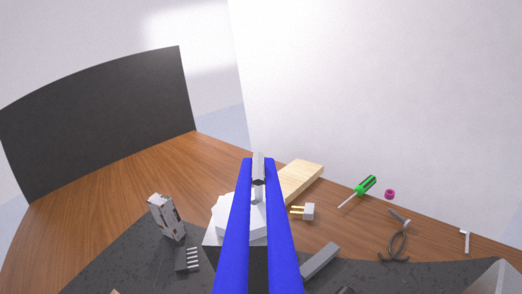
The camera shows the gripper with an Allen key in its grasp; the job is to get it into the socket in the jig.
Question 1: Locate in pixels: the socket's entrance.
(254, 202)
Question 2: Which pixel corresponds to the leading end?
(258, 199)
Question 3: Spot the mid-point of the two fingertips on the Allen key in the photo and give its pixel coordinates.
(258, 160)
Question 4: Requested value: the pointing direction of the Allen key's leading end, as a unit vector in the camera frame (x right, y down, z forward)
[0.01, 0.68, 0.73]
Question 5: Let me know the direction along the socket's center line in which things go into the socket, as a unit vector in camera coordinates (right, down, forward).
[0.14, 0.90, 0.41]
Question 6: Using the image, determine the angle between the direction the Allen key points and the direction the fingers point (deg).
72
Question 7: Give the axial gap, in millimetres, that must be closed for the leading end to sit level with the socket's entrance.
1.2 mm
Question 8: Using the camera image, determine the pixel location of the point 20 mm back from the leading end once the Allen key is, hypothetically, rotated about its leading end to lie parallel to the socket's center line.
(254, 175)
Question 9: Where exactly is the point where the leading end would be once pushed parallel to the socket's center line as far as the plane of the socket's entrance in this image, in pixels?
(259, 200)
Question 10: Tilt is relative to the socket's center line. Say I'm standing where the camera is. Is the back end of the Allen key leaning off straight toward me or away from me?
Toward
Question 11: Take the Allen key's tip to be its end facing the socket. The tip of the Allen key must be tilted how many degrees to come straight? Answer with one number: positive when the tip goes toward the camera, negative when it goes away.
+23°
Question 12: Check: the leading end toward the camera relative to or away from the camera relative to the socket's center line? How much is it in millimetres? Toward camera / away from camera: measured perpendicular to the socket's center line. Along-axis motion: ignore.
0.6 mm away
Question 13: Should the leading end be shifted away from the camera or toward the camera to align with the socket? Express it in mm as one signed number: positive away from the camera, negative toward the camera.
-0.6
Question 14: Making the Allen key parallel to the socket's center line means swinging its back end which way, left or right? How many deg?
4° left
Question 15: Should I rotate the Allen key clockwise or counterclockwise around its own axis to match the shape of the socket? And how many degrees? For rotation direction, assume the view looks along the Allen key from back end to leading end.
Can't tell exactly from this view: somewhere between 29° clockwise and 15° counterclockwise. I'd look again from closer, or from another side.
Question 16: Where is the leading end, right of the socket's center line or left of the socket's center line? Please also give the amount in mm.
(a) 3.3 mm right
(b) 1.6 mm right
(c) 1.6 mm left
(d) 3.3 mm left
a
